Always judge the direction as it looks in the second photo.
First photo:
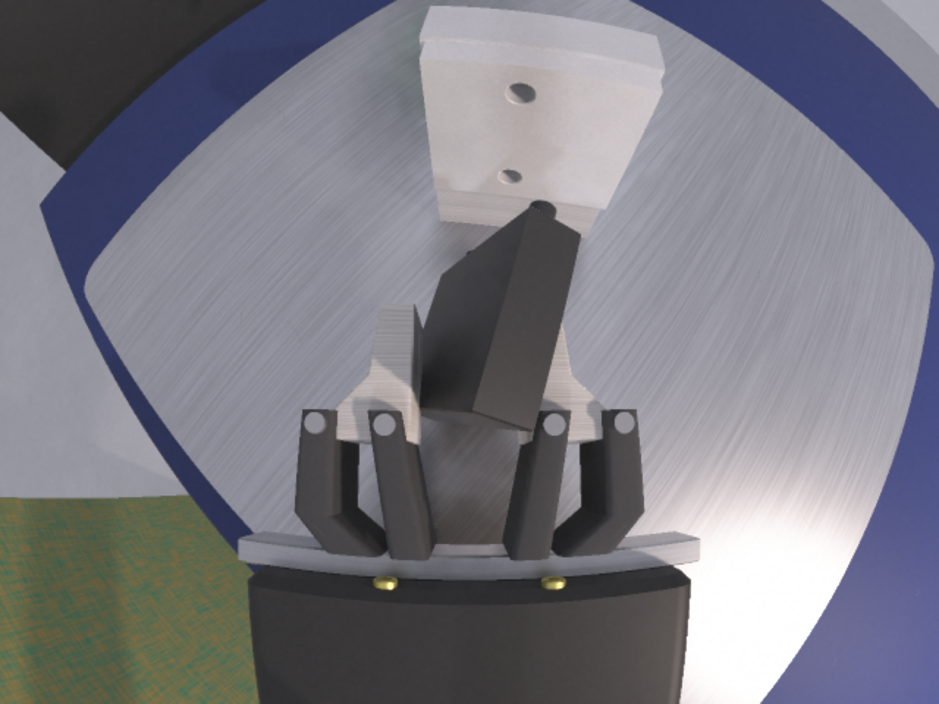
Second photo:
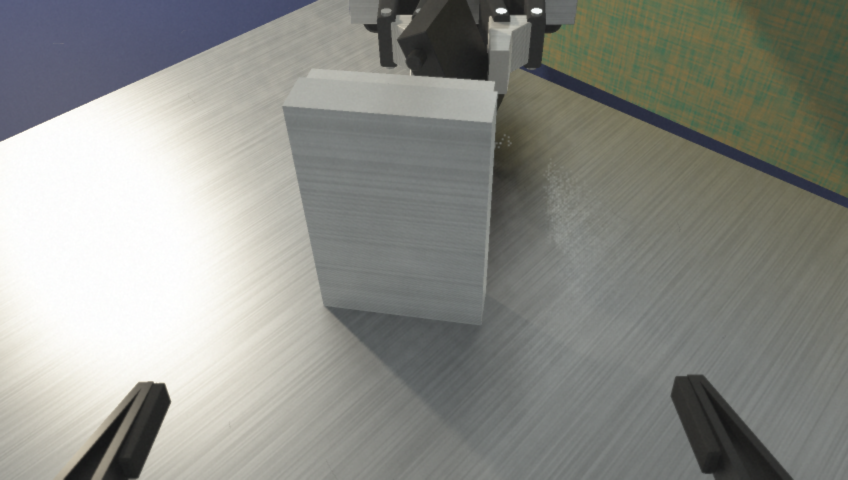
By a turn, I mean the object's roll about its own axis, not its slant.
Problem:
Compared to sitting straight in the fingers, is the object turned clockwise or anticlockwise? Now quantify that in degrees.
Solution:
24° anticlockwise

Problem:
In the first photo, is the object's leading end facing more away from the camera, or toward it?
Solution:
Away
